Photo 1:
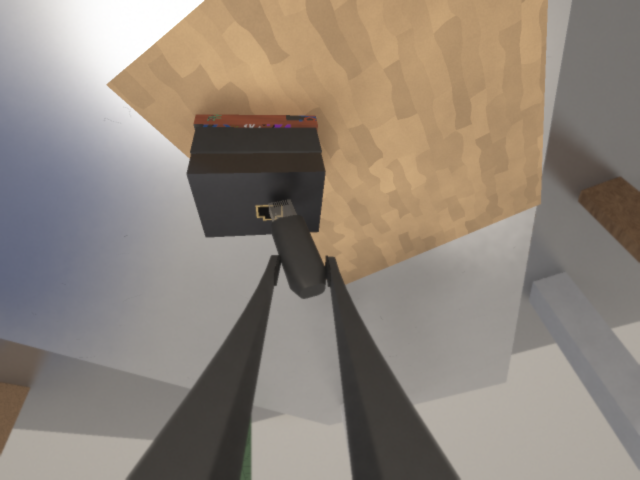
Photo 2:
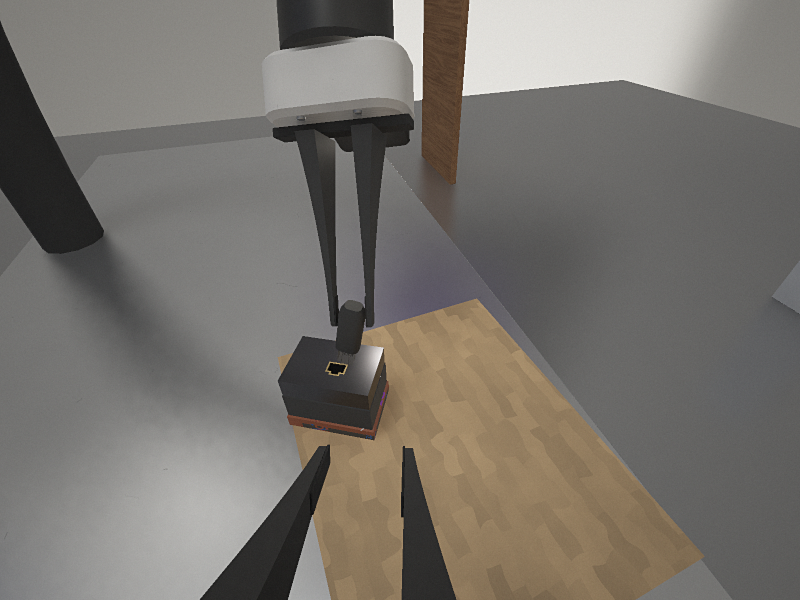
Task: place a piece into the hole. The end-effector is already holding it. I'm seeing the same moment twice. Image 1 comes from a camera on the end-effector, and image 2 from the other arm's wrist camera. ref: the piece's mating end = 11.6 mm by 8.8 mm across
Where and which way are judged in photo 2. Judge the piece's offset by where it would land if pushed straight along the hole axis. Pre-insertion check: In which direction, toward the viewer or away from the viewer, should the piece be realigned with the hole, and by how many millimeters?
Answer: Toward the viewer, 3.6 mm
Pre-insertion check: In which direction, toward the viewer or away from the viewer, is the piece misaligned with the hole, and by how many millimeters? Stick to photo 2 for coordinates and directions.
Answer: Away from the viewer, 3.6 mm
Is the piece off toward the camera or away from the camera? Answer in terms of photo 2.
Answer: away from the camera
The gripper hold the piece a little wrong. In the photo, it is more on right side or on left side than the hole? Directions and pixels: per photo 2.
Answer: Right side
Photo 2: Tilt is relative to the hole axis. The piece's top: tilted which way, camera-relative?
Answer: Toward the camera.
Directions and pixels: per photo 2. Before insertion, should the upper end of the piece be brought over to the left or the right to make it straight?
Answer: left
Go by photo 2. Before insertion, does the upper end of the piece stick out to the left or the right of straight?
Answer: right
